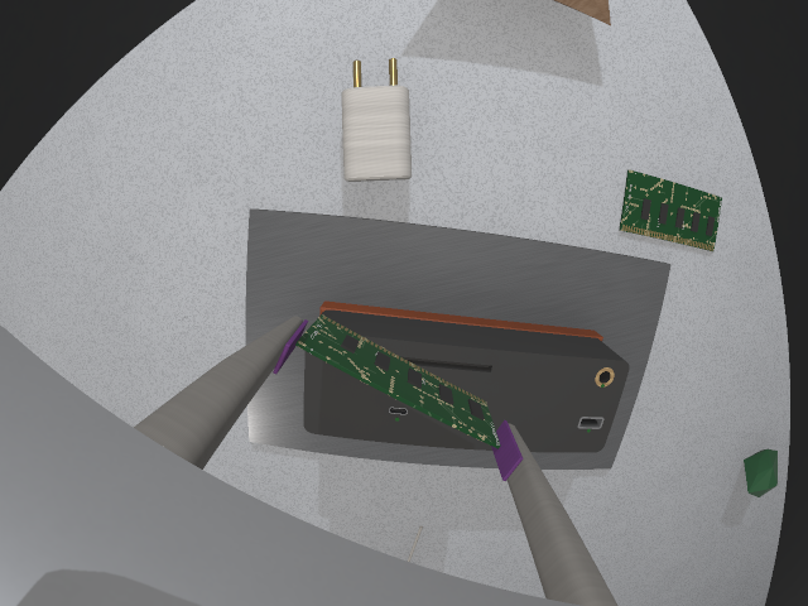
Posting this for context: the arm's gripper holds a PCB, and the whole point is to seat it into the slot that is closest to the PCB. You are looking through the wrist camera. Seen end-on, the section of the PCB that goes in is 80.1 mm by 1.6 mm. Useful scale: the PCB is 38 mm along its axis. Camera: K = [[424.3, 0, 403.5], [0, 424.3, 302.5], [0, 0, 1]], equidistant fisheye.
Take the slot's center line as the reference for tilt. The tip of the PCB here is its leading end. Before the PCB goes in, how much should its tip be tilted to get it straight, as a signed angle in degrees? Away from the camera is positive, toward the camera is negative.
-2°
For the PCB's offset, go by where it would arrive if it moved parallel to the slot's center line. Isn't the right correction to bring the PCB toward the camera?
No
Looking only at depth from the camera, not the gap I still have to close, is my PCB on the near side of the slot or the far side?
It's on the near side.
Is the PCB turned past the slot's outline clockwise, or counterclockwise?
clockwise
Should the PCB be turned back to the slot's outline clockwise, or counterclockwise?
counterclockwise
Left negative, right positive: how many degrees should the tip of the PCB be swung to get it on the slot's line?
-2°
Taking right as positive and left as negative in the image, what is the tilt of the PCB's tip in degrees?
2°
